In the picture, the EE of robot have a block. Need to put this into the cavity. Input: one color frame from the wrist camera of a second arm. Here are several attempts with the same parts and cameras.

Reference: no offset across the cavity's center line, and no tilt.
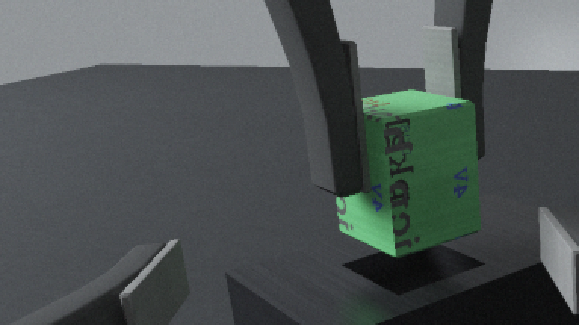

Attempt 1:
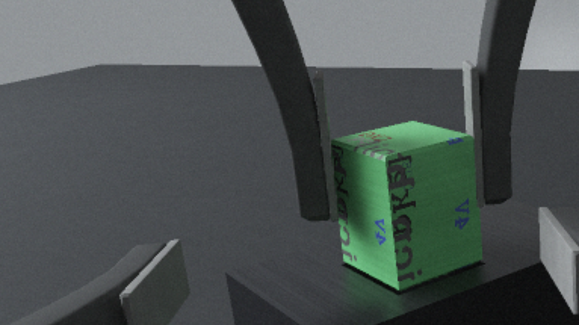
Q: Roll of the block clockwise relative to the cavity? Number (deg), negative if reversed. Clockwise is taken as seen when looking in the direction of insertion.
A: 0

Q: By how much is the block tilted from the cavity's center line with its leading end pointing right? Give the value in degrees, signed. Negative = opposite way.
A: 1

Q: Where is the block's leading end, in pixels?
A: x=412, y=263

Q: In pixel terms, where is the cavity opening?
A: x=412, y=264

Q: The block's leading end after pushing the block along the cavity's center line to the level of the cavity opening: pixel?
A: x=412, y=264

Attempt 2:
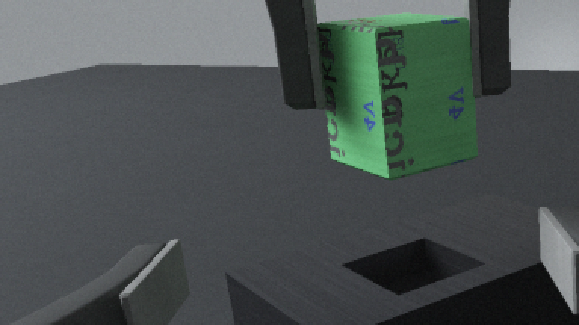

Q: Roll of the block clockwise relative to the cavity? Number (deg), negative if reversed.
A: 0

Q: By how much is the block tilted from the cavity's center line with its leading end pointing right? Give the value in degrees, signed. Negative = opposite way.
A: 0

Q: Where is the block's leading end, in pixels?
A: x=404, y=160

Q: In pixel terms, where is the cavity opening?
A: x=412, y=264

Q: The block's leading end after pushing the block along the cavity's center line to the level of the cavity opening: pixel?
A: x=413, y=264

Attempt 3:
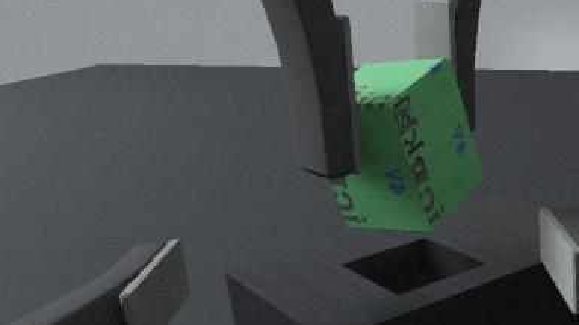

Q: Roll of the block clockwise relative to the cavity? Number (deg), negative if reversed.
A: -20

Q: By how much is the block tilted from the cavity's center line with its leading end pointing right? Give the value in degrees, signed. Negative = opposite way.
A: 13

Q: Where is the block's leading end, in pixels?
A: x=417, y=205

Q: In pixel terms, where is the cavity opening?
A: x=412, y=264

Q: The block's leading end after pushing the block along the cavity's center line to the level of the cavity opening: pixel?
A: x=422, y=261

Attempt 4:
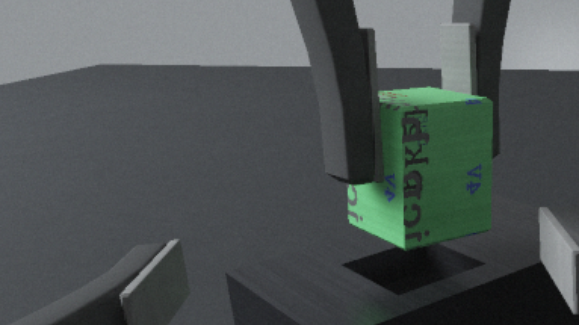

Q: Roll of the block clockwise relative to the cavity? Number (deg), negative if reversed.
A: 1

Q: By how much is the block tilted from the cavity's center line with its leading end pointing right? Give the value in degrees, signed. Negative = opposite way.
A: -4

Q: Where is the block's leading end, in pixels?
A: x=419, y=229

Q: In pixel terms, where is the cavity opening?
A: x=412, y=264

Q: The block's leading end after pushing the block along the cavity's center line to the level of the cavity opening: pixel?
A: x=422, y=264

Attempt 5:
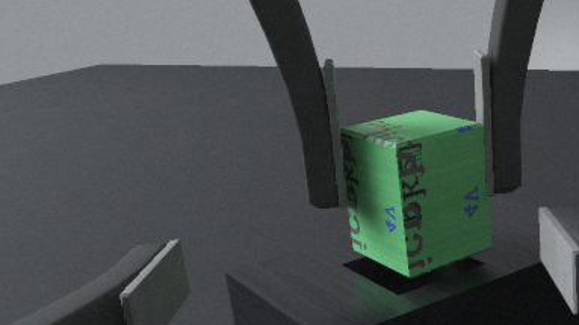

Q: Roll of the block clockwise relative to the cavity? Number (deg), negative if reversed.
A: 0

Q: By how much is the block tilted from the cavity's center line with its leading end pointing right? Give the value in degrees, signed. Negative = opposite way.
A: 1

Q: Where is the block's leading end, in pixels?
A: x=422, y=251

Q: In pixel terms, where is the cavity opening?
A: x=412, y=264

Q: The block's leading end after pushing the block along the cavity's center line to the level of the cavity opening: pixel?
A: x=422, y=260

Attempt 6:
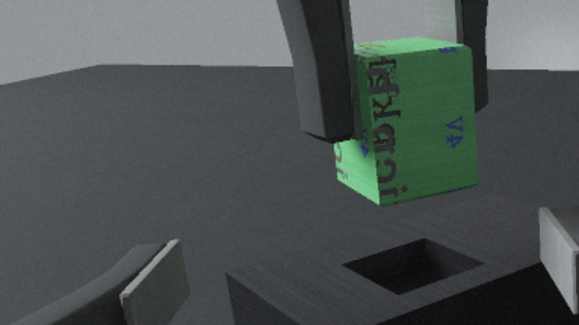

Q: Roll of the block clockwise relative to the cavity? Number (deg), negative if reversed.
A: 9

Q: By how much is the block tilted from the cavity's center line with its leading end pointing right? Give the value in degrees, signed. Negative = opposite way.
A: 0

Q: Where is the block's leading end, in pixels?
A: x=406, y=185

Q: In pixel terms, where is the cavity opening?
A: x=412, y=264

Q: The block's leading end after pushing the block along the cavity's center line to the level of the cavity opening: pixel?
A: x=413, y=267

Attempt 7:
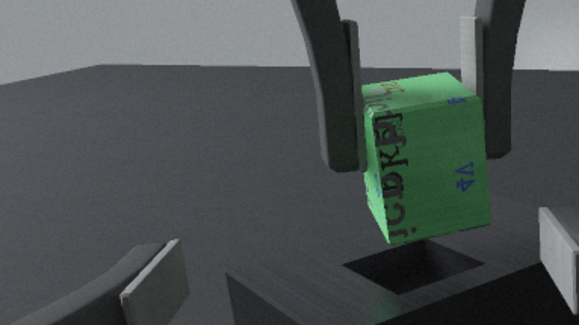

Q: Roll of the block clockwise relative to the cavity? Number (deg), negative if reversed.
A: 21

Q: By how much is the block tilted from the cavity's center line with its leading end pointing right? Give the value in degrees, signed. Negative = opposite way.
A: 2

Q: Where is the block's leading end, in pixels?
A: x=427, y=217

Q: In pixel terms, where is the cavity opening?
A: x=412, y=264

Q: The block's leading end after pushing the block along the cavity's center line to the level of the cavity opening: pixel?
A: x=431, y=257
